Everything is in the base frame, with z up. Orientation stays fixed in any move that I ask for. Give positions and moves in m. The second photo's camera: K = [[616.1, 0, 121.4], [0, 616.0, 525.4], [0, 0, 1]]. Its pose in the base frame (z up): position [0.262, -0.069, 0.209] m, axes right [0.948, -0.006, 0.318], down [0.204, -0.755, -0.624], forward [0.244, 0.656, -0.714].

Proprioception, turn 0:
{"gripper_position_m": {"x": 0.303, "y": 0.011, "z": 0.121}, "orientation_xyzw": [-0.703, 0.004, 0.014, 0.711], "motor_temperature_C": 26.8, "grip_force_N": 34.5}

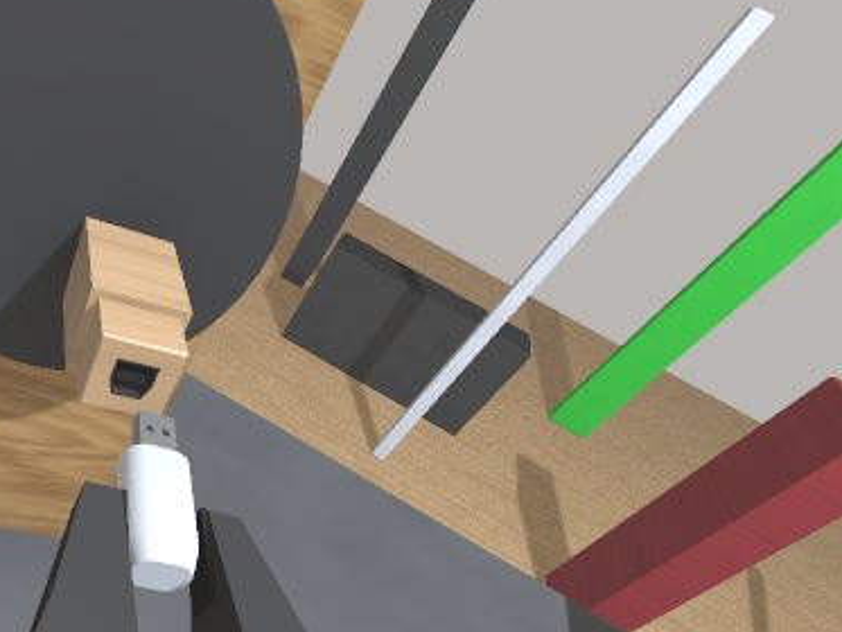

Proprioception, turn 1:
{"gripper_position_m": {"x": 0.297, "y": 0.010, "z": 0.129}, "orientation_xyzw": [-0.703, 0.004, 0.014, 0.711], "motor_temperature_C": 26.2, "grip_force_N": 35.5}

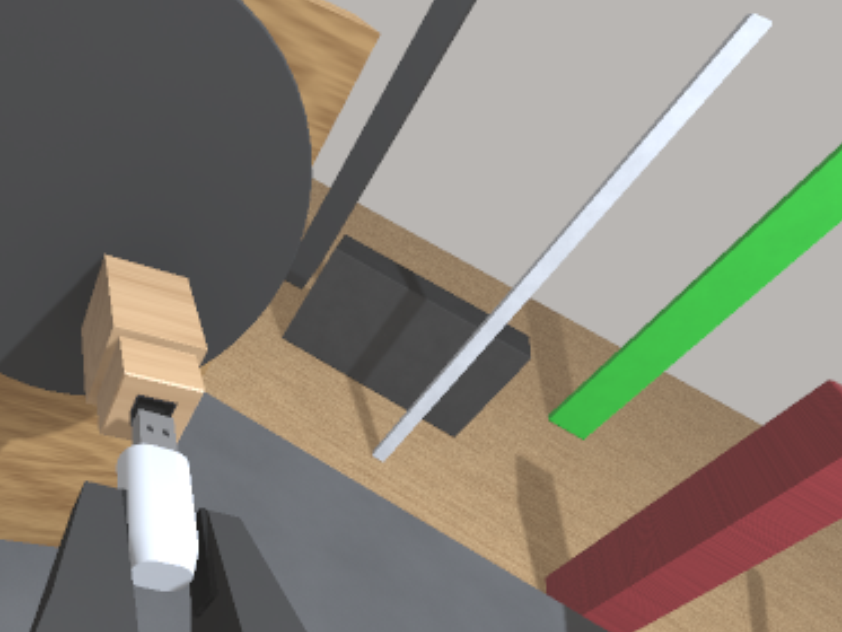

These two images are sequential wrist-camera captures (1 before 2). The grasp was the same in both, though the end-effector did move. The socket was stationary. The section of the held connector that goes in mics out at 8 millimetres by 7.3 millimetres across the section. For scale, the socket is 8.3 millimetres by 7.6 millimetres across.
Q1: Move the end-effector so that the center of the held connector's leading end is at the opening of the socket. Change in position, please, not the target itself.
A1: {"x": 0.000, "y": 0.003, "z": 0.001}

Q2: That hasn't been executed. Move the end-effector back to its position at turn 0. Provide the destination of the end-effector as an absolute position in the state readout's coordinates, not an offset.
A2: {"x": 0.303, "y": 0.011, "z": 0.121}

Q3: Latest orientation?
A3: [-0.703, 0.004, 0.014, 0.711]

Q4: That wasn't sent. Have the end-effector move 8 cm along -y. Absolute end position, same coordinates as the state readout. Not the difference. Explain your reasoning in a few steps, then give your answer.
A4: Now at {"x": 0.297, "y": 0.010, "z": 0.129}
Move by {"x": 0.000, "y": -0.080, "z": 0.000}
x: 0.297 + 0.000 = 0.297
y: 0.010 - 0.080 = -0.070
z: 0.129 + 0.000 = 0.129
Answer: {"x": 0.297, "y": -0.070, "z": 0.129}
